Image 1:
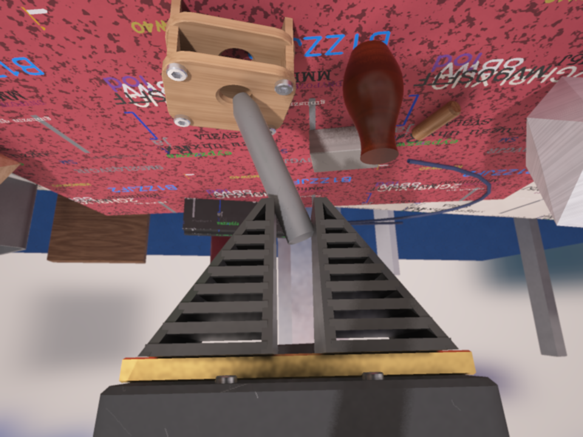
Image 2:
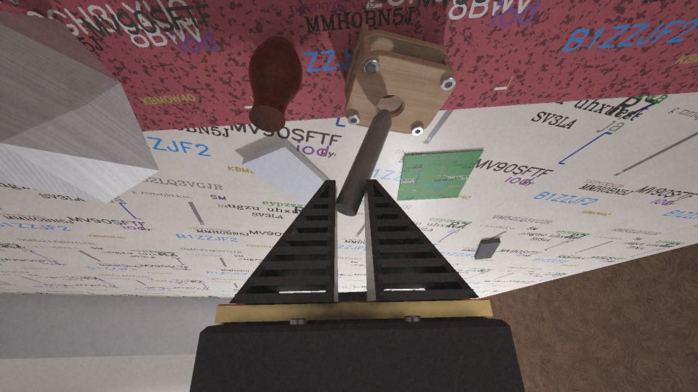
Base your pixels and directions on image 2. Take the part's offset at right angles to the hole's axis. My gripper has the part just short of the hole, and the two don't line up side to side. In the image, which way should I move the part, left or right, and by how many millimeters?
Right, 3 mm
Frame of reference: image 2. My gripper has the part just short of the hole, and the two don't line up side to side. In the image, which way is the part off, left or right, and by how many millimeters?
Left, 3 mm
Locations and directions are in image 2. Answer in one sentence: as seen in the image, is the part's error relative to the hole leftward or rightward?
Its error is leftward.
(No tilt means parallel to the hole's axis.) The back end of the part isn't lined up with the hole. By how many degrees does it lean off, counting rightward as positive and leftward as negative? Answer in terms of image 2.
-21.4°
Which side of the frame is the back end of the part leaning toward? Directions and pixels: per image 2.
Left
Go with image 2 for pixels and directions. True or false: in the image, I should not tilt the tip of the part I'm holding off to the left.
False
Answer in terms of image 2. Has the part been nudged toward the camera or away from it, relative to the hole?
Away from it
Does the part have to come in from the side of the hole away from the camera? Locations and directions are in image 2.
Yes
